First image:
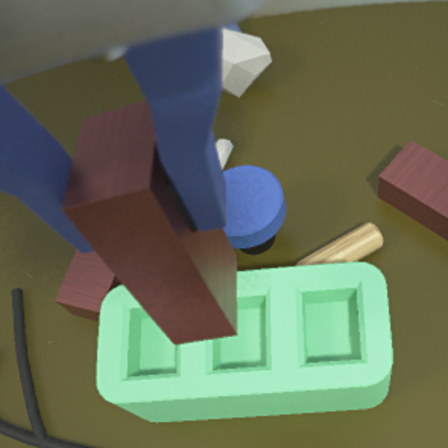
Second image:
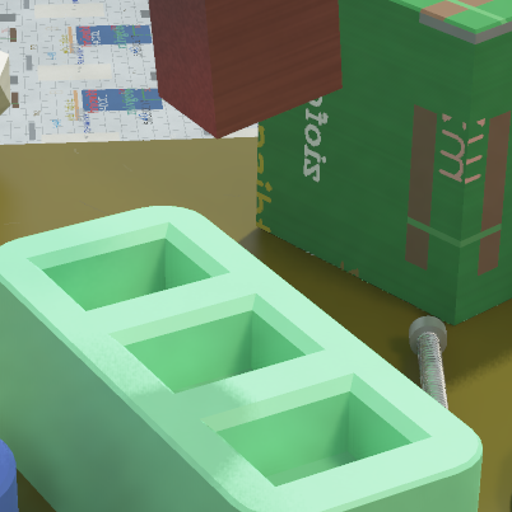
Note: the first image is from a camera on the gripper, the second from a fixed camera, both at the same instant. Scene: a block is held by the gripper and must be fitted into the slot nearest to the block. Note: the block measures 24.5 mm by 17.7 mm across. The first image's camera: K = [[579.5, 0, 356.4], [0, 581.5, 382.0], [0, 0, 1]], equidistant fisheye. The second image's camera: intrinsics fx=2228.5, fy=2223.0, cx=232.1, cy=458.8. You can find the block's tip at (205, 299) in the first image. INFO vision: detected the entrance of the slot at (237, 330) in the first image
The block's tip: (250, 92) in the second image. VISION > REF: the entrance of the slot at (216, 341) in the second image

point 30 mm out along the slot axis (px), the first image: (216, 297)
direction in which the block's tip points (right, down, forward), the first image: [0.08, 0.35, 0.93]
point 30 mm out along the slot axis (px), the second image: (217, 185)
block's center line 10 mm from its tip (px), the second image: (246, 38)
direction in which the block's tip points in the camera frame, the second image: [0.07, 0.77, 0.63]
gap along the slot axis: 44.9 mm
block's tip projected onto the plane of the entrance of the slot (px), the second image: (246, 329)
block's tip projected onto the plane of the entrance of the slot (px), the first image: (240, 348)
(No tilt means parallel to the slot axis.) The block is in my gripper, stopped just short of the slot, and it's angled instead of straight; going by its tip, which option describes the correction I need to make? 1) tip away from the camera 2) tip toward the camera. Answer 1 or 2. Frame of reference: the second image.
2
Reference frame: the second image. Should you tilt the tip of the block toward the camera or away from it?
toward
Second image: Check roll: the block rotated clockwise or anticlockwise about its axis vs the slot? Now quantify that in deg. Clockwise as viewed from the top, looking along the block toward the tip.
2.9 degrees anticlockwise
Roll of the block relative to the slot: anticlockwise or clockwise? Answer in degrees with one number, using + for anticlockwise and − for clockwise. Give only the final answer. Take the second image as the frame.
2.9
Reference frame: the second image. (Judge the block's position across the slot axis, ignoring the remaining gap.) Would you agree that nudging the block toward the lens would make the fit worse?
No
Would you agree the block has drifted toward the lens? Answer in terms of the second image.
No
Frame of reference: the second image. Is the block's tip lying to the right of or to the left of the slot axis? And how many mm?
5.3 mm right
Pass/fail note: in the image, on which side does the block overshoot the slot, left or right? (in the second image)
Right
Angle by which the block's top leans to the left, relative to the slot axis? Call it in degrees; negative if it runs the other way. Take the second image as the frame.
4.7
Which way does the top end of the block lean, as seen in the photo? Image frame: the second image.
Left
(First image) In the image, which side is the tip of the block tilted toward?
Right
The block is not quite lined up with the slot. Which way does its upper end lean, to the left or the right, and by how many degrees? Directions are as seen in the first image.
To the left, 3.6°
